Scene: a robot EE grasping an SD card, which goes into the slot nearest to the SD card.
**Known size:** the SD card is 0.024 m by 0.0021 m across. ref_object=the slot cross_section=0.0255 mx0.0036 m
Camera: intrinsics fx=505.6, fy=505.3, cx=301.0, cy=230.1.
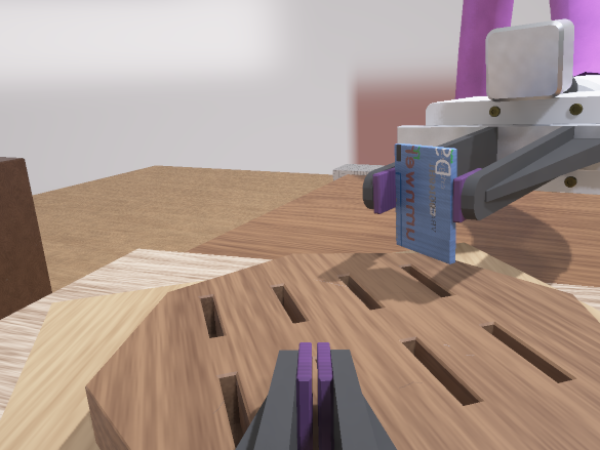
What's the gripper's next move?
Twist the SD card 11° clockwise, as seen from its upper end. Shift the SD card 1 mm right. Then guide it straight in.
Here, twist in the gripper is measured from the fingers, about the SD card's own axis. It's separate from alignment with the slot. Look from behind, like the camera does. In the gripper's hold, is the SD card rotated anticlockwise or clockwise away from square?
It's rotated clockwise by 24 degrees.
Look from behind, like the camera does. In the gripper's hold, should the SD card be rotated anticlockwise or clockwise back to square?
It should be rotated anticlockwise by 24 degrees.
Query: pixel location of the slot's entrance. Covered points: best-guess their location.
[425, 279]
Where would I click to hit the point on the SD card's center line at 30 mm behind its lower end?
[423, 153]
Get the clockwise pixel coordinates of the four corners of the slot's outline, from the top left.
[400, 265], [410, 264], [453, 294], [442, 296]
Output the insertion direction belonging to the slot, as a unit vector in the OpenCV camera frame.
[0.05, 0.95, 0.29]
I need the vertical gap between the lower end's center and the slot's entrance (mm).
8 mm
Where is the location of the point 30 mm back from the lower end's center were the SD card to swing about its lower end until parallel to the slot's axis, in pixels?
[426, 153]
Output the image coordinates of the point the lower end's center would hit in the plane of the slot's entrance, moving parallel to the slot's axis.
[423, 278]
